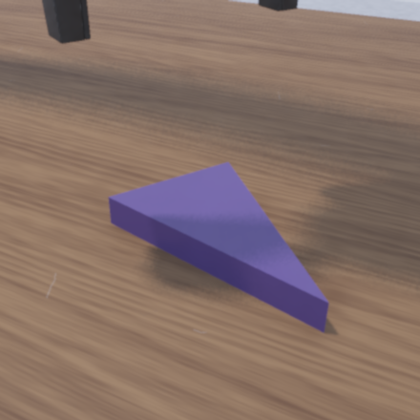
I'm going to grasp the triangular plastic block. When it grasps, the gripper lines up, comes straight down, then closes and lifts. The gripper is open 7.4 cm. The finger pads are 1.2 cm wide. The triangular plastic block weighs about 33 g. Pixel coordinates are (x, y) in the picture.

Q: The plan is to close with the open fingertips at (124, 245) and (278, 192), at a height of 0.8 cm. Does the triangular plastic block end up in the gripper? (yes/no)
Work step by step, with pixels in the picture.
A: Way in: clear.
The fingers overlap it by 0.5 cm from their tips.
Width at the pads: 4.5 cm
Once gripped, the pads press on it about 15° from head-on.
Weight: about 33 g
Center of mass: (213, 225), 0.5 cm horizontally from the middle of where it's gripped
The pads can hold that.
Answer: yes
